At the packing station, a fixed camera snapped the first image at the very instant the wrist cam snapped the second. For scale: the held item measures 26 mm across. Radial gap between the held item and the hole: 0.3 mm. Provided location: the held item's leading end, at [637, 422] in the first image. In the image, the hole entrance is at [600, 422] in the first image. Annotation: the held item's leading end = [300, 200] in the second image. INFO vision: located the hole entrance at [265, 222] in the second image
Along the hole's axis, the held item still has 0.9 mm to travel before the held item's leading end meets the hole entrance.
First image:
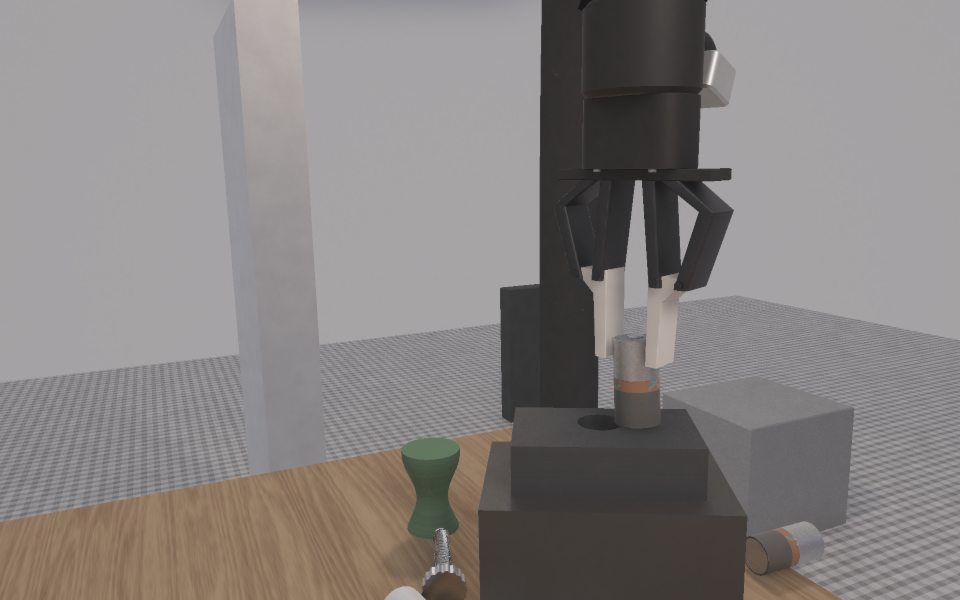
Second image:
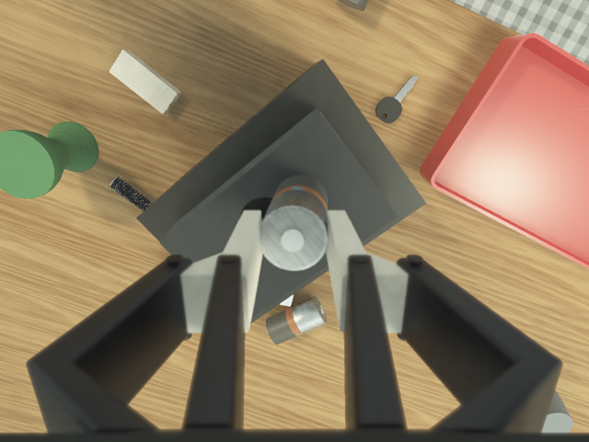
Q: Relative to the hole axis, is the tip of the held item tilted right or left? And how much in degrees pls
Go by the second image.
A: right, 4°
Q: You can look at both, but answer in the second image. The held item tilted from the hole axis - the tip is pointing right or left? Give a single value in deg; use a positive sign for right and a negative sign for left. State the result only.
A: 4
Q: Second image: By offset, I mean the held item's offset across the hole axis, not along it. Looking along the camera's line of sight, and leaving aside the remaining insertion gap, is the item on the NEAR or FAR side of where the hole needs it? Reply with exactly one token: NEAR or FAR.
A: NEAR
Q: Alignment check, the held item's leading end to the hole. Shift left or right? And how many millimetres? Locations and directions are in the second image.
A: left, 16.2 mm
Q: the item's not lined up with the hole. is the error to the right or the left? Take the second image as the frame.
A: to the right
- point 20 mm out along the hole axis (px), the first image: [600, 389]
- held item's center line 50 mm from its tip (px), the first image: [635, 337]
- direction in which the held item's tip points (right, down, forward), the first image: [0.05, 0.99, 0.12]
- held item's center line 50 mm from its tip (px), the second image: [292, 239]
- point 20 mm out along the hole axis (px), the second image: [261, 238]
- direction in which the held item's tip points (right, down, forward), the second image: [0.07, -0.34, 0.94]
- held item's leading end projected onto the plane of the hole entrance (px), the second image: [300, 200]
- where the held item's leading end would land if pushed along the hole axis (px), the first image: [637, 423]
